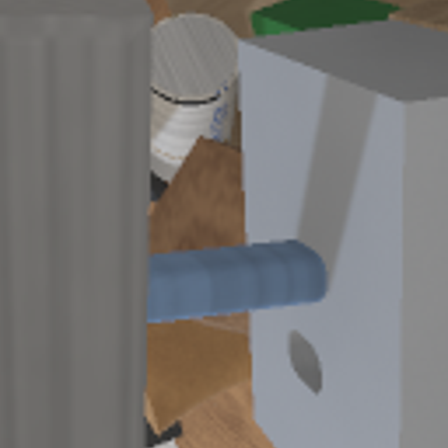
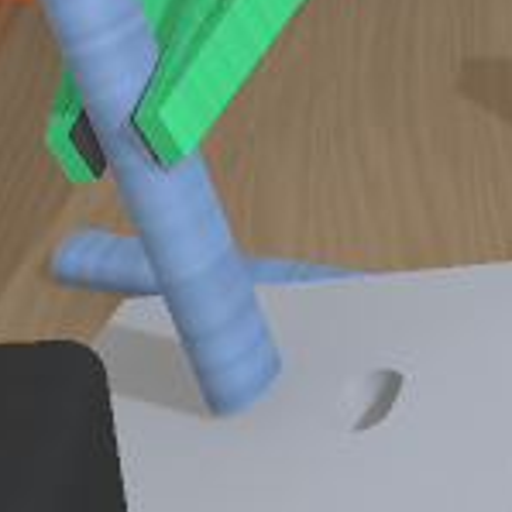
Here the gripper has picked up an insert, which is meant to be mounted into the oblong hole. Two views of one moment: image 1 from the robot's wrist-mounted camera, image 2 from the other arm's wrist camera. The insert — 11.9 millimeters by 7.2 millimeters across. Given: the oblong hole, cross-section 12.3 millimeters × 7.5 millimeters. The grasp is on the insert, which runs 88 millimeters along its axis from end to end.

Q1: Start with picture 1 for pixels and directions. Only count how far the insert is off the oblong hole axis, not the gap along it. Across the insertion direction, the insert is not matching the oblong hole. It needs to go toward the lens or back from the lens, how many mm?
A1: Back from the lens, 10 mm.
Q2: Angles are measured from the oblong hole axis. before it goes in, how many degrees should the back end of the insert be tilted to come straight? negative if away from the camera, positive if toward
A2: -7°
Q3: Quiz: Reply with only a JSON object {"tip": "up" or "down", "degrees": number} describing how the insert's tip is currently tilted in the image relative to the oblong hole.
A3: {"tip": "down", "degrees": 3}
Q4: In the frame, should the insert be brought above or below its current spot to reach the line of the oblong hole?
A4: Below
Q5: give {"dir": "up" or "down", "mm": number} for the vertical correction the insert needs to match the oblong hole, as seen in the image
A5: {"dir": "down", "mm": 13}
